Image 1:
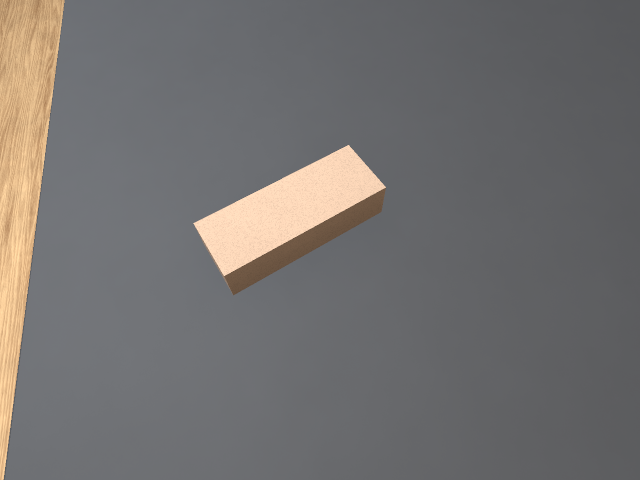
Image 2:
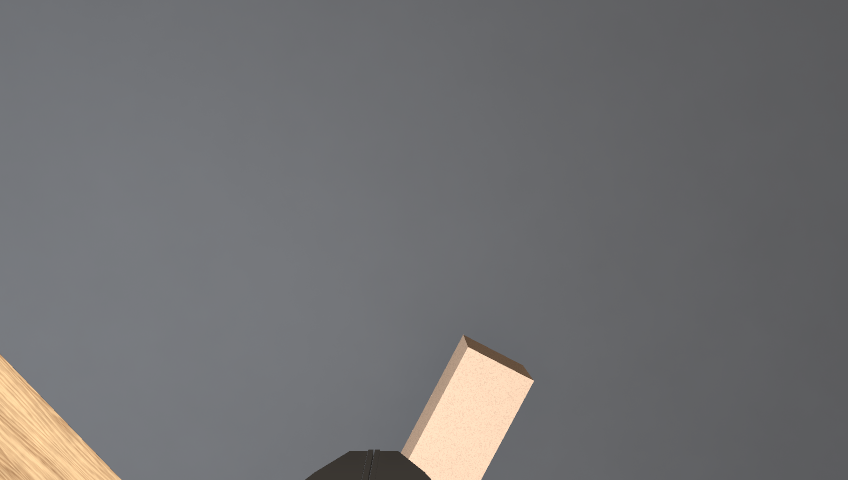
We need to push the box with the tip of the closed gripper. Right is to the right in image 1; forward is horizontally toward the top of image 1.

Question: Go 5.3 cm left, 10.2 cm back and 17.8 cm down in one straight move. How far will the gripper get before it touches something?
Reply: About 20.6 cm
